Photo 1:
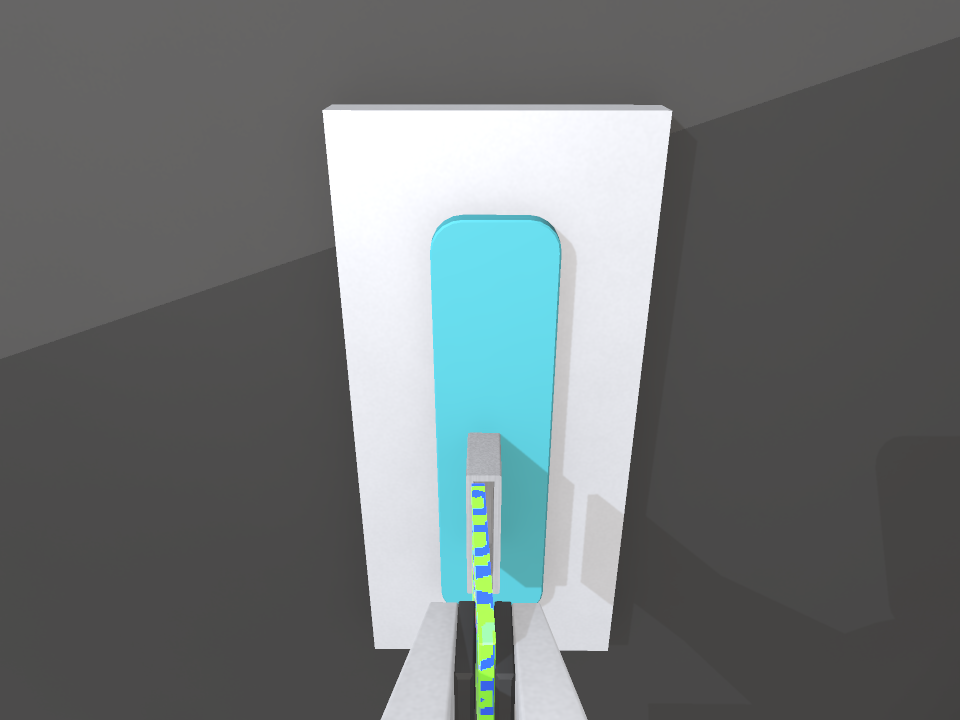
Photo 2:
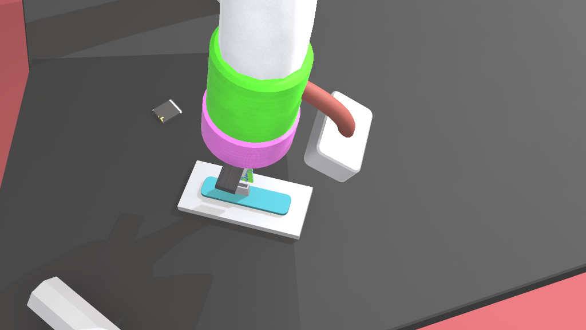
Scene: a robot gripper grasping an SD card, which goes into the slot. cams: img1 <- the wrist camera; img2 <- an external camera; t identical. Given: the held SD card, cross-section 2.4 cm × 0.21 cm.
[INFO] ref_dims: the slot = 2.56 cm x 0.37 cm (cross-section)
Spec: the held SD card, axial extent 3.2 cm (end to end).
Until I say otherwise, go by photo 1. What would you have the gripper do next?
Tilt the SD card's rear end 3° to the left, pivoting on its leading end. Move the SD card 1 mm to the right and 7 mm further from the camera. Then slide it straight in.
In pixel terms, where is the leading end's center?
[478, 540]
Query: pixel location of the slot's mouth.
[483, 537]
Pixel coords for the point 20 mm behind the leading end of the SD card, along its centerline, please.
[483, 635]
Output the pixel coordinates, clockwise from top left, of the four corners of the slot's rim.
[473, 481], [494, 481], [493, 588], [473, 588]
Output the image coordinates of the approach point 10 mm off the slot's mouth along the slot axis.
[483, 576]
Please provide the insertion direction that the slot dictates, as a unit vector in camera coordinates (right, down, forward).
[0.01, -0.45, 0.89]
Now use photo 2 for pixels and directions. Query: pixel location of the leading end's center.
[241, 179]
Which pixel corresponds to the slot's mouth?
[234, 183]
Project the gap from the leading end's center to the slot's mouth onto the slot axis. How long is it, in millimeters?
9 mm
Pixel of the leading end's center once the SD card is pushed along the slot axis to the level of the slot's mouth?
[241, 184]
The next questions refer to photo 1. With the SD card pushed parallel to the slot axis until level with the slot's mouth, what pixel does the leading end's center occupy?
[478, 507]
